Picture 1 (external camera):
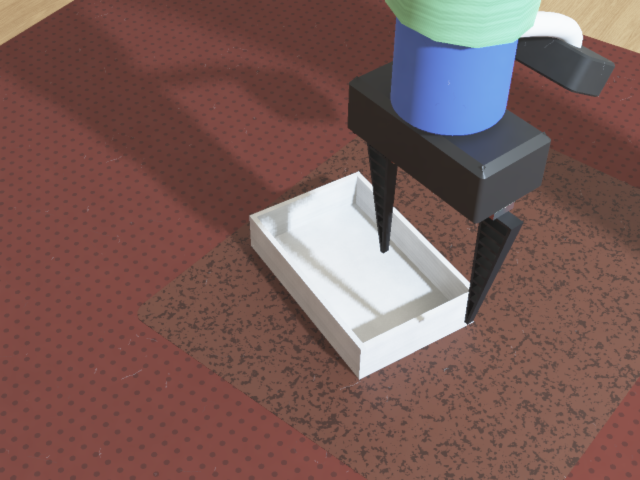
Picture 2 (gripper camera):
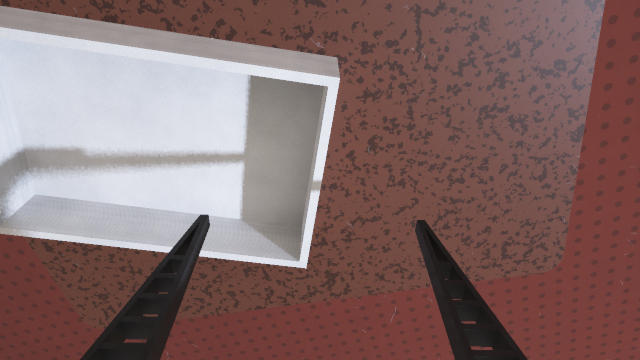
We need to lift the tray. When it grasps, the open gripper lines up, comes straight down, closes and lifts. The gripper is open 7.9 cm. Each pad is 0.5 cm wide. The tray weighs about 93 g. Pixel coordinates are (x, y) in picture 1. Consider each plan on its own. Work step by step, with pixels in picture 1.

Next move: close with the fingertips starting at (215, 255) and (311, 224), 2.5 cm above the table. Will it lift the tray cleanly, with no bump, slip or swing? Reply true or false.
Way in: clear.
The fingers overlap it by 0.7 cm from their tips.
Width at the pads: 0.3 cm
Once gripped, the pads press on it about 5° from head-on.
Weight: about 93 g
Center of mass: (358, 272), 7.2 cm horizontally from the middle of where it's gripped
The pads can hold that.
Answer: true

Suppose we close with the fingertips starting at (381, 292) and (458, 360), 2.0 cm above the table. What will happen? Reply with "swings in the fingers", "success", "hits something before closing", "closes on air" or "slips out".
Way in: clear.
The fingers overlap it by 1.2 cm from their tips.
Width at the pads: 0.4 cm
Once gripped, the pads press on it about 5° from head-on.
Weight: about 93 g
Center of mass: (358, 272), 7.5 cm horizontally from the middle of where it's gripped
The pads can hold that.
Answer: success
